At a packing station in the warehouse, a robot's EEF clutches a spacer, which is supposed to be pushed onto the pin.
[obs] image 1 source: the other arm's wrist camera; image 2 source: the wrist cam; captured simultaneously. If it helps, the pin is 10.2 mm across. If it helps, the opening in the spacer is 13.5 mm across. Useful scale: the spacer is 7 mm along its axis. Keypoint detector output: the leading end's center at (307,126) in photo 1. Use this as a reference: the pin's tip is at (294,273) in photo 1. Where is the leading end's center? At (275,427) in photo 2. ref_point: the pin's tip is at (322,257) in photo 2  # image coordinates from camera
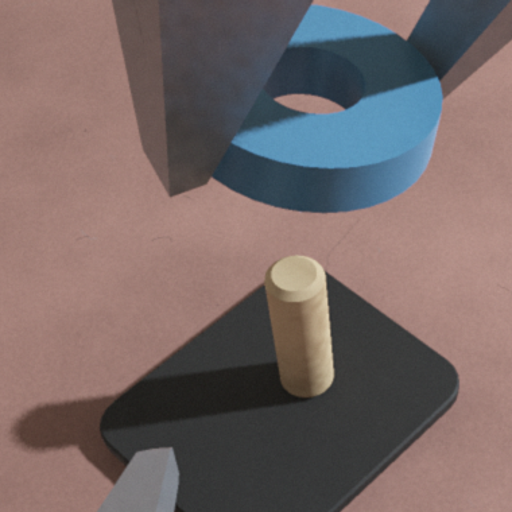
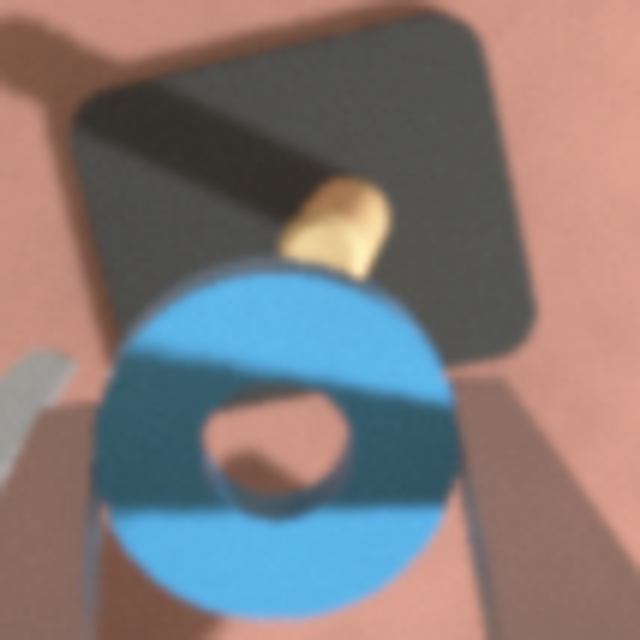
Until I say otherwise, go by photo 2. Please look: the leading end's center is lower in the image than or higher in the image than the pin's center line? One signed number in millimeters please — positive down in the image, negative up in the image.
9.3
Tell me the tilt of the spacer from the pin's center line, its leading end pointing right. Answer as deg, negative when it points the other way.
-9.5
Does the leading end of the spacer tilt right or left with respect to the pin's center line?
Left
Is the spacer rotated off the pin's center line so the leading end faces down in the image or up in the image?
Up
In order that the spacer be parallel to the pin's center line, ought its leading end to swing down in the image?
Yes
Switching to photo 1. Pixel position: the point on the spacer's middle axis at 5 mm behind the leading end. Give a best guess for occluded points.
(310,94)
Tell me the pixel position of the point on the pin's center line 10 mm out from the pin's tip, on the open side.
(288,231)
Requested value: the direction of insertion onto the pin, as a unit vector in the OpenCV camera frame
[-0.01, 0.55, 0.84]
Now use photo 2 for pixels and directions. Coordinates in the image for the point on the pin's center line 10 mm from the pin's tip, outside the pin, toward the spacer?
(311,274)
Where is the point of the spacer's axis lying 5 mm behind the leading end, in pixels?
(276,444)
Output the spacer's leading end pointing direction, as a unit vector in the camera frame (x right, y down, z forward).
[-0.02, -0.27, 0.96]
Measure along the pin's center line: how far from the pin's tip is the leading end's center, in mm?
38.0 mm
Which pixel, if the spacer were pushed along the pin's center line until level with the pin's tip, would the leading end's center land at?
(322,335)
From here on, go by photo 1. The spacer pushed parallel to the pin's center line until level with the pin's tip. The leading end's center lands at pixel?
(323,309)
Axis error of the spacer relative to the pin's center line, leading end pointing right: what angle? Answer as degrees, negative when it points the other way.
-9.5
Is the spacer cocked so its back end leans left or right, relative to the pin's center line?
Right
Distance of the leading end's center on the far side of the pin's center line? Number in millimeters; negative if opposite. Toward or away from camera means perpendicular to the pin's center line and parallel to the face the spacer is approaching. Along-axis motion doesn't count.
-8.3
